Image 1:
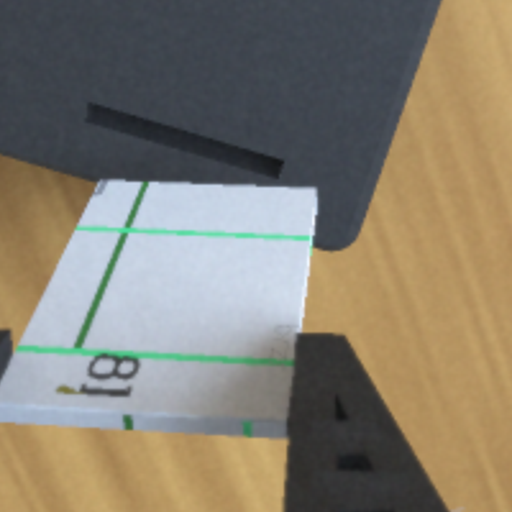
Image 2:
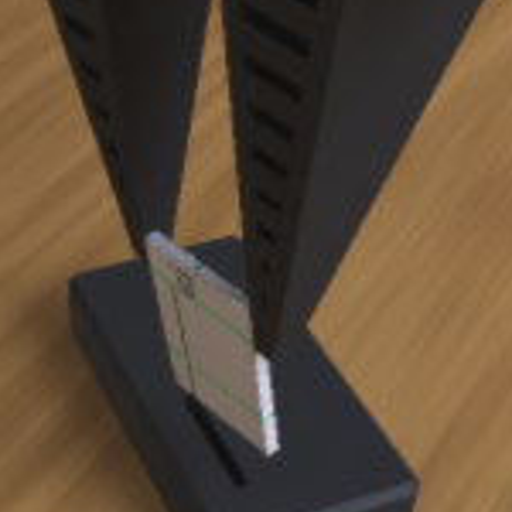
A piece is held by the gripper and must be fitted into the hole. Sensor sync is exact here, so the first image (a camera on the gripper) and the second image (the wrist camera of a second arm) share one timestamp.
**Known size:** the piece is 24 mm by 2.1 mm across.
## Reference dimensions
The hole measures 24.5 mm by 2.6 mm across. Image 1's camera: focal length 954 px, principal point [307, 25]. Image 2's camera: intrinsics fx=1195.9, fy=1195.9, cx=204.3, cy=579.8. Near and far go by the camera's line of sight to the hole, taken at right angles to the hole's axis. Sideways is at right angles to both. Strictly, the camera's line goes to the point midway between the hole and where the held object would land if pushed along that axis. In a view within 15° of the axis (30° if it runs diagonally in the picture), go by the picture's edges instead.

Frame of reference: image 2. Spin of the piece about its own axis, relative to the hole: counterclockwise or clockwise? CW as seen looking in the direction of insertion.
counterclockwise
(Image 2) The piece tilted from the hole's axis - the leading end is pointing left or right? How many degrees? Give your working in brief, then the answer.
Leading end at [225, 414]
30 mm back along its center line: [202, 280]
If it were straight, that would be at [232, 268]
The difference has a component of 29.8 px left
At about 6.72 px/mm, that's 29.8 / 6.72 = 4.4 mm
Its back end leans asin(4.4 / 30) = 8° that way, so its leading end points right
So: 8° right
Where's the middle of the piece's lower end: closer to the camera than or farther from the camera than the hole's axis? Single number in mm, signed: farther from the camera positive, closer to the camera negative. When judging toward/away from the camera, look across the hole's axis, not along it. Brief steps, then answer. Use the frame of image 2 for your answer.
Image 2: leading end at [225, 414], hole at [214, 439]
Image 1: leading end at [208, 191], hole at [184, 140]
Let g be the gap along the axis, d the offset away from image 2's camera, and s the offset to the right in image 2
s ≈ 1.7 mm
In image 2 it looks 4.2 mm out along the axis: 0.71 g + 0.71 d = 4.2
In image 1 it looks 4.7 mm across the axis (right is positive): -0.95 d + 0.31 s = 4.7
Solving: g = 10.3 mm, d = -4.4 mm
So: -4.4
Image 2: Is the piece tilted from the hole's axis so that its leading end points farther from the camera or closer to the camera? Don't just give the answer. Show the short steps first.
Leading end at [225, 414]
30 mm back along its center line: [202, 280]
If it were straight, that would be at [232, 268]
The difference has a component of 10.7 px closer to the camera
At about 4.22 px/mm, that's 10.7 / 4.22 = 2.5 mm
Its back end leans asin(2.5 / 30) = 5° that way, so its leading end points farther from the camera
So: farther
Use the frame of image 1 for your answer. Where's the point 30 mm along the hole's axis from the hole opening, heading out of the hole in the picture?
[127, 267]
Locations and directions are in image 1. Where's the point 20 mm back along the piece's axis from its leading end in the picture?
[169, 317]
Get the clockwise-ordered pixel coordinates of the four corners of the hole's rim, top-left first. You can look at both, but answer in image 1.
[88, 101], [284, 160], [278, 179], [83, 121]
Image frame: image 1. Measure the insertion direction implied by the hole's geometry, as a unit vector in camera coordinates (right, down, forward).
[0.05, -0.26, 0.96]
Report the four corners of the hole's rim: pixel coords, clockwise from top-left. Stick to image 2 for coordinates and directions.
[181, 397], [194, 393], [249, 484], [236, 488]
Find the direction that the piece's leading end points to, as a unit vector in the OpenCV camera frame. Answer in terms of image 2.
[0.13, 0.55, 0.83]
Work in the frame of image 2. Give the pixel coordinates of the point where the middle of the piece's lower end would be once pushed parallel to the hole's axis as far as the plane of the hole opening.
[223, 457]
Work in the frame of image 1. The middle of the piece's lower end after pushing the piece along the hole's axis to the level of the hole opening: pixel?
[220, 154]
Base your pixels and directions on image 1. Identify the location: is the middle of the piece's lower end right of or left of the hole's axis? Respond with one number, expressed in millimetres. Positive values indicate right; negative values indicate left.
4.7
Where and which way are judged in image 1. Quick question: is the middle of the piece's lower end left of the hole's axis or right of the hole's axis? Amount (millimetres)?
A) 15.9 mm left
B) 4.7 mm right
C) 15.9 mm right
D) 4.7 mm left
B
